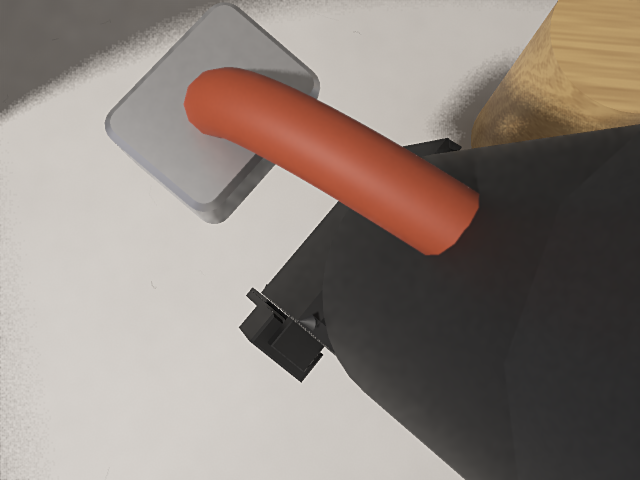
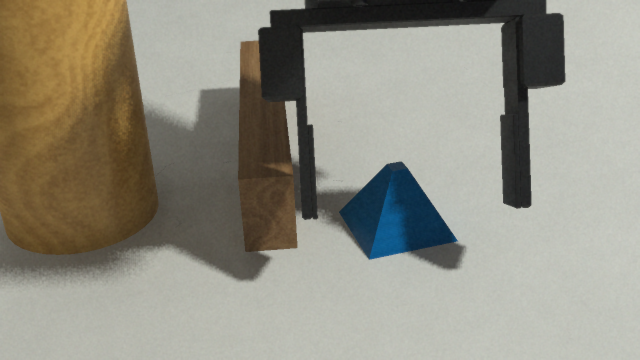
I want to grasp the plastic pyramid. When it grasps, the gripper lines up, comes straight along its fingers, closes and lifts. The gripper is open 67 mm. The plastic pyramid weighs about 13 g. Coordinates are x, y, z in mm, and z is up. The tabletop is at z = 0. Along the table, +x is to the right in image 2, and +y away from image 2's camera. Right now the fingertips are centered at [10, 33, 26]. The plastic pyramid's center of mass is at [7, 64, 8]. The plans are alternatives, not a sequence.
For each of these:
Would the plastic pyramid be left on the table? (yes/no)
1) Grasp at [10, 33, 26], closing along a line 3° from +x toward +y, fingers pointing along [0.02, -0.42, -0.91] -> yes
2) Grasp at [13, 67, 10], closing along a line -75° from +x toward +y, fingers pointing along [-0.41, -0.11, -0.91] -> yes
